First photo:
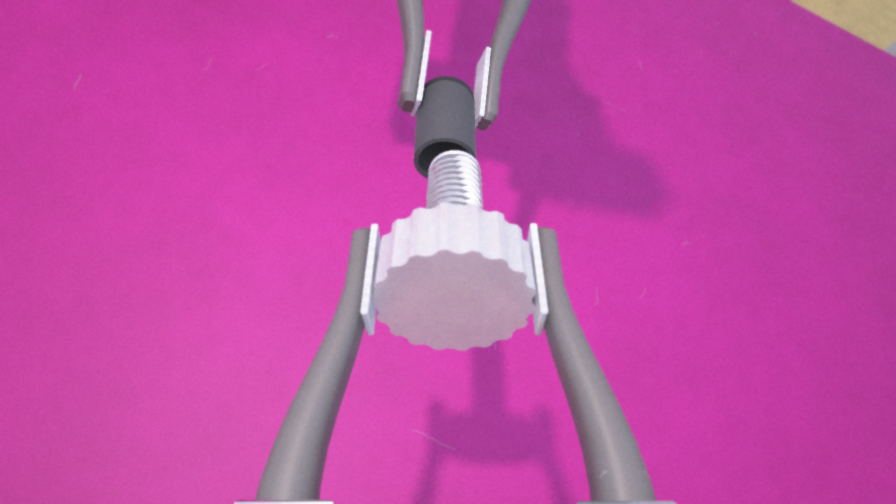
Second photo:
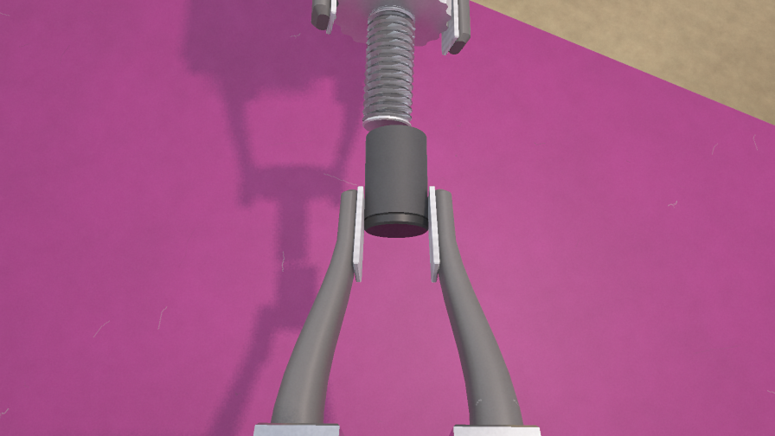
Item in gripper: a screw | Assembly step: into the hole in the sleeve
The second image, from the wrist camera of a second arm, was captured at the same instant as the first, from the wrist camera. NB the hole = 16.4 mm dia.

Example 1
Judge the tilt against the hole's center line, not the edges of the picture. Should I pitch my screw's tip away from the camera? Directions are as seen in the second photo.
No.
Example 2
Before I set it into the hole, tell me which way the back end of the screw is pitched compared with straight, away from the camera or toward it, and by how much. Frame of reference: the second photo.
Toward the camera by 8°
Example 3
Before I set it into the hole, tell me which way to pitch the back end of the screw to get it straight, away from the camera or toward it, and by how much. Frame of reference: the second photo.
Away from the camera by 8°
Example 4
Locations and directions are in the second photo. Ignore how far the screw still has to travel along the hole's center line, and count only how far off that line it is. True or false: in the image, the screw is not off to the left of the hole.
False
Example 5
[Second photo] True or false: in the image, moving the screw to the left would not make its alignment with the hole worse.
False
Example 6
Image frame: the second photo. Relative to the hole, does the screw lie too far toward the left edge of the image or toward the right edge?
It lies too far toward the left edge.
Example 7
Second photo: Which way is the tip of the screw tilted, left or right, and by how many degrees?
Left, 2 degrees
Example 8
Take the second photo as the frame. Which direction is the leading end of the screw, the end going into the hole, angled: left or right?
left
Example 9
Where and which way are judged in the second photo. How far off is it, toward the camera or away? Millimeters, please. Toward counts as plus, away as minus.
+0.6 mm
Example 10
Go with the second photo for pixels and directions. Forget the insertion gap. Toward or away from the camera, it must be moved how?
Away from the camera
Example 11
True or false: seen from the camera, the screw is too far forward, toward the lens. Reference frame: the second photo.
True
